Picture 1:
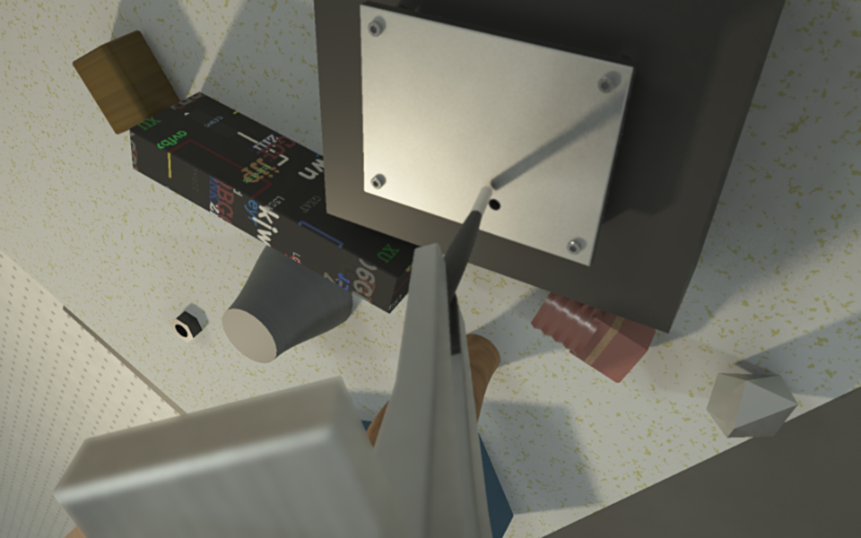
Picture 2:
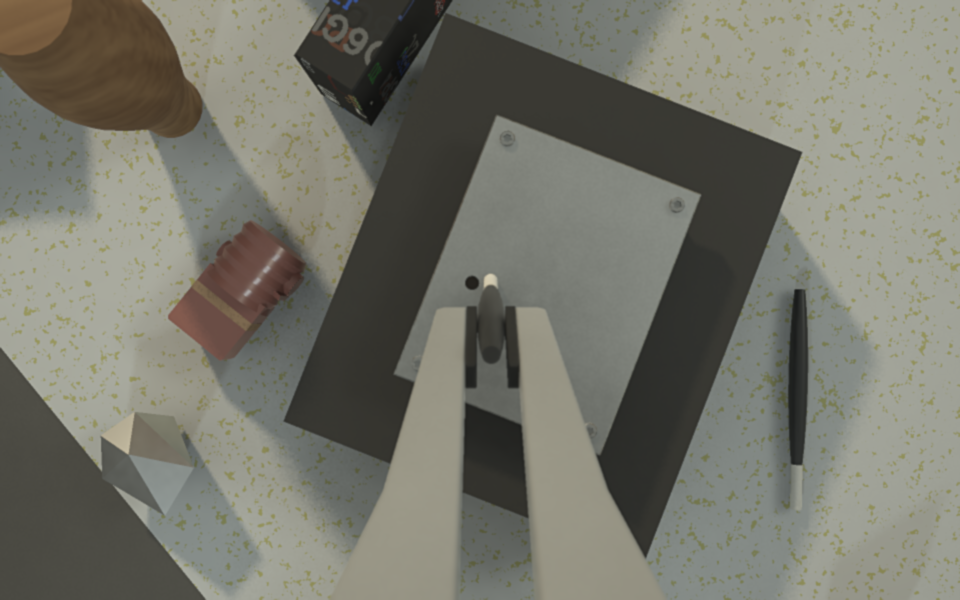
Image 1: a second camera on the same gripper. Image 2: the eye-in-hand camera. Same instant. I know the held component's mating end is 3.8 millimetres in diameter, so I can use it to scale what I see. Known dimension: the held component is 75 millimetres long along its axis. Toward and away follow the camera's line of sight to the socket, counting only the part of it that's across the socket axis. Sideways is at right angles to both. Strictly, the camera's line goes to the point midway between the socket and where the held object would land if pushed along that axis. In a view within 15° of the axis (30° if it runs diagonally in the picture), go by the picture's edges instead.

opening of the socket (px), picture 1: [494, 204]
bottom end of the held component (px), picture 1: [486, 191]
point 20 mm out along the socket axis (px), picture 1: [465, 238]
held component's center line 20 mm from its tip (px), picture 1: [471, 224]
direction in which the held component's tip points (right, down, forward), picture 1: [0.26, -0.54, 0.80]
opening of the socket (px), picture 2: [472, 282]
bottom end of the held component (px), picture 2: [490, 280]
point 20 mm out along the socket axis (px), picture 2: [471, 279]
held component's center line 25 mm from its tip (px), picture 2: [490, 299]
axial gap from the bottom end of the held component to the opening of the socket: 1.4 mm
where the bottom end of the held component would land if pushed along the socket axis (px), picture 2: [490, 280]
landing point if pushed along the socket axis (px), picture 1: [488, 189]

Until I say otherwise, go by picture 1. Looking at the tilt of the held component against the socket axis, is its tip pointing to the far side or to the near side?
far side

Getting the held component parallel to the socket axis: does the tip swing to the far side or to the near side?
near side

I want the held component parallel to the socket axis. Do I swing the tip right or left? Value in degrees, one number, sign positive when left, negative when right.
-9

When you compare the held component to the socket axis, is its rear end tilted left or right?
right

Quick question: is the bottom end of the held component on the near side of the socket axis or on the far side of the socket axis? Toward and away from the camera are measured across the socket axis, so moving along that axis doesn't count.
near side

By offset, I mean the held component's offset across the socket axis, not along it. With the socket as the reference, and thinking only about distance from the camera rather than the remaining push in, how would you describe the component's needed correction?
Further from the camera

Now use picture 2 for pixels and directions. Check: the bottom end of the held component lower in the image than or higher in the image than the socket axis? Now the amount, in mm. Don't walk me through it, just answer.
0.6 mm higher
